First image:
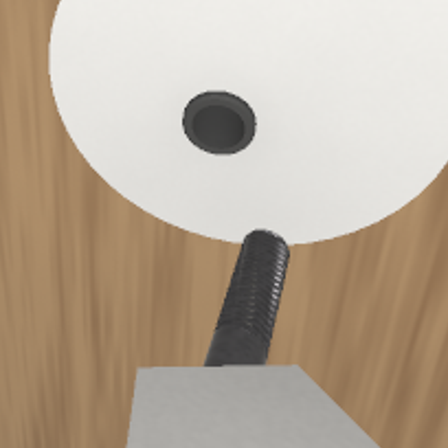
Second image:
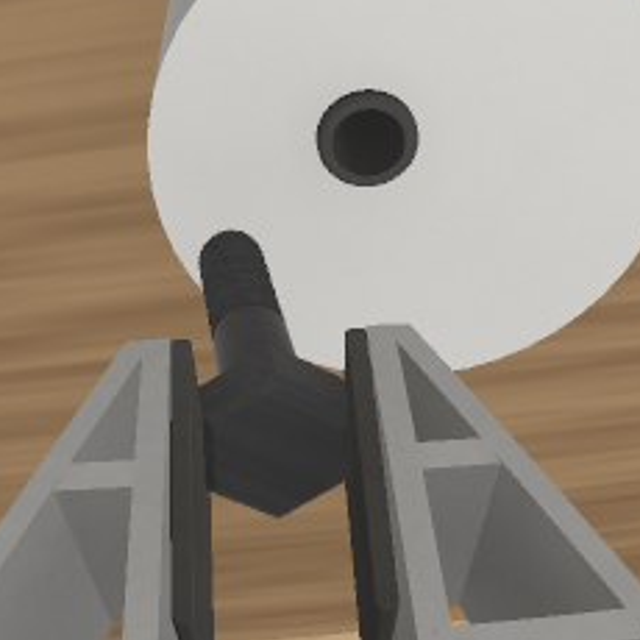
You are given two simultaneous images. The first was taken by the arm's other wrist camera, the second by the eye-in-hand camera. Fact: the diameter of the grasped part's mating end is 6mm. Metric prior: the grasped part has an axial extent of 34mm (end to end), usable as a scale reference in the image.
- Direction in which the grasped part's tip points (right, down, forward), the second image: [-0.11, -0.44, 0.89]
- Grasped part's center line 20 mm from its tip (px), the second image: (255, 356)
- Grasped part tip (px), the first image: (266, 247)
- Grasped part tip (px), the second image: (230, 259)

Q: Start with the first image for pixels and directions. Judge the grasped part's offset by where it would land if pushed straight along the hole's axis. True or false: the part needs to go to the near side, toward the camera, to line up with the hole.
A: True

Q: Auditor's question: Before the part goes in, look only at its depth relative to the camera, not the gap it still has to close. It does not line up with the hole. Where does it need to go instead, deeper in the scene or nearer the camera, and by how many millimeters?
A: Nearer the camera, 14 mm
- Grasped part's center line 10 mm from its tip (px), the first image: (252, 301)
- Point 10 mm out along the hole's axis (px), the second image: (383, 191)

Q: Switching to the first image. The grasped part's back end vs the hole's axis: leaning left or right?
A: Left
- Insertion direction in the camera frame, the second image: [-0.02, -0.59, 0.81]
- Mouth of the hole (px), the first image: (218, 127)
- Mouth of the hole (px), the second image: (368, 143)
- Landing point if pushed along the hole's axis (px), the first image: (267, 217)
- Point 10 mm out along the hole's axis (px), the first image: (210, 175)

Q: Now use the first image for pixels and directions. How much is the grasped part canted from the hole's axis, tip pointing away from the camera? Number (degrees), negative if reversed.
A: 6
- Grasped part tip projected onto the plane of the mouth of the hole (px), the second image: (230, 229)
